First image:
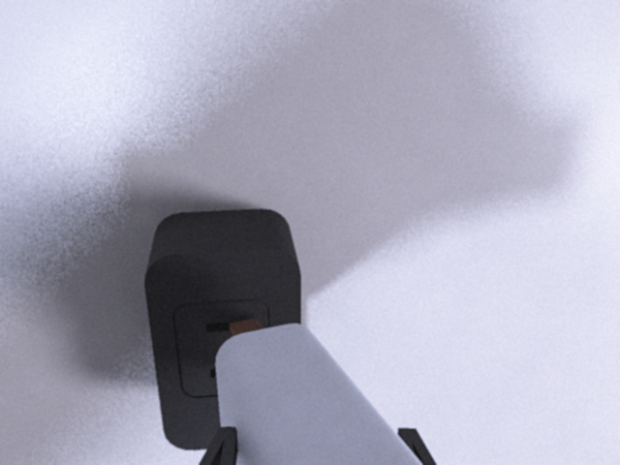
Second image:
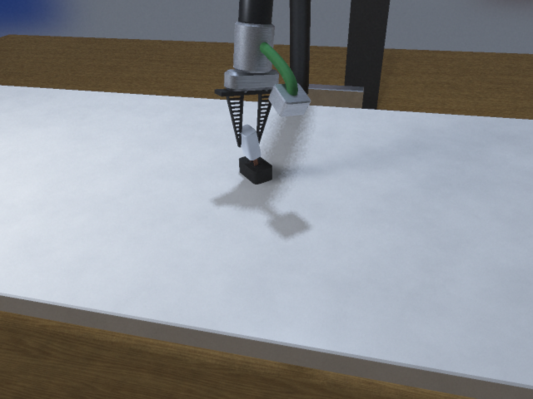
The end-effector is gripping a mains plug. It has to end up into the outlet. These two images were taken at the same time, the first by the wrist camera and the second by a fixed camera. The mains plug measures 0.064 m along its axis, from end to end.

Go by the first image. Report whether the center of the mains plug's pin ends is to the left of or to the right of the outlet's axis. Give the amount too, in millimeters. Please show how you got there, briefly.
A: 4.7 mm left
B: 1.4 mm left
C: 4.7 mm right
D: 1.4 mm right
Tip at (244, 347), outlet at (223, 350)
Gap along the axis ≈ 1.6 mm
Pushed straight in, it lands at (244, 343)
Its miss has a component of 20.4 px right
Scale that way ≈ 4.38 px/mm
Offset = 20.4 / 4.38 = 4.7 mm
Answer: C
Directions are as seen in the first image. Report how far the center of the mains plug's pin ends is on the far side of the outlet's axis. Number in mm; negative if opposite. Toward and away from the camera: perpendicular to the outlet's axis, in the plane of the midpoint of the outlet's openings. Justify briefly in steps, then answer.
The first image: tip at (244, 347), outlet at (223, 350)
The second image: tip at (254, 163), outlet at (256, 162)
Let g be the gap along the axis, d the offset away from the first image's camera, and s the offset to the right in the first image
s ≈ 4.7 mm
In the first image it looks -0.3 mm out along the axis: 0.59 g + 0.81 d - 0.02 s = -0.3
In the second image it looks -0.3 mm out along the axis: 0.88 g + 0.41 d - 0.23 s = -0.3
Solving: g = 1.5 mm, d = -1.4 mm
Answer: -1.4
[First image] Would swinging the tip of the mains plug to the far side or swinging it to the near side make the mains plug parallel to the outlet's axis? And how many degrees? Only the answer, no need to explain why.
7° to the near side
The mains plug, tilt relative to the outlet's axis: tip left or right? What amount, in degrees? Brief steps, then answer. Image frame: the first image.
Tip at (244, 347)
30 mm back along its center line: (288, 423)
If it were straight, that would be at (250, 444)
The difference has a component of 38.4 px right
At about 5.46 px/mm, that's 38.4 / 5.46 = 7.0 mm
Its rear end leans asin(7.0 / 30) = 13° that way, so its tip points left
Answer: 13° left
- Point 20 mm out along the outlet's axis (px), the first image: (224, 409)
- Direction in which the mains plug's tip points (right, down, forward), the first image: [-0.36, -0.29, 0.88]
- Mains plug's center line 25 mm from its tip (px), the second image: (251, 150)
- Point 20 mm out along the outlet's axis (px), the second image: (256, 151)
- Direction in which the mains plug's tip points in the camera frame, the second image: [0.16, 0.71, 0.69]
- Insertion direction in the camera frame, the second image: [0.02, 0.85, 0.52]
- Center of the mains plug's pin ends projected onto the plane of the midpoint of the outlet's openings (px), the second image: (254, 164)
